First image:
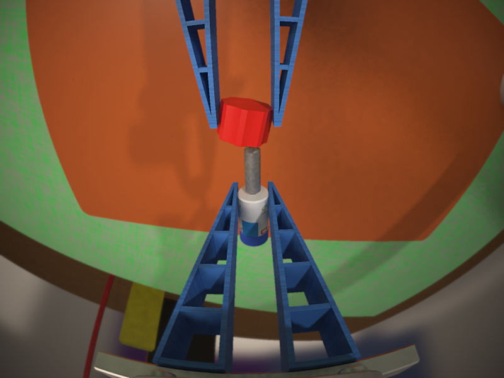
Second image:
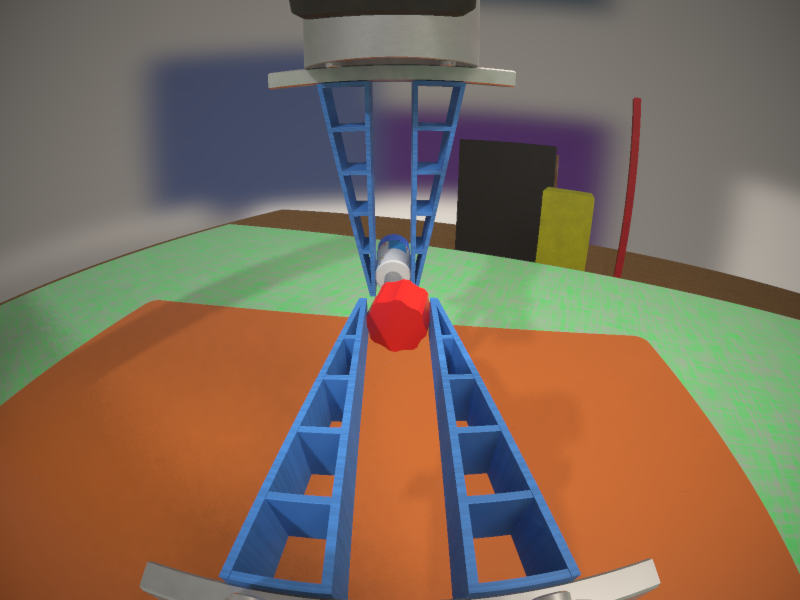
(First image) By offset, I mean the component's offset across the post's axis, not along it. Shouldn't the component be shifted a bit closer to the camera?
No
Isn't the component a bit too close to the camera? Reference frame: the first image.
Yes
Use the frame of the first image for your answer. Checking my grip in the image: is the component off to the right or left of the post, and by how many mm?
Left, 4.0 mm
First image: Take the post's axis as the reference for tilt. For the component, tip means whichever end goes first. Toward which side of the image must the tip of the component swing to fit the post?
Right
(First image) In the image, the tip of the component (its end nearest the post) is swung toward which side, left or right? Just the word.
left
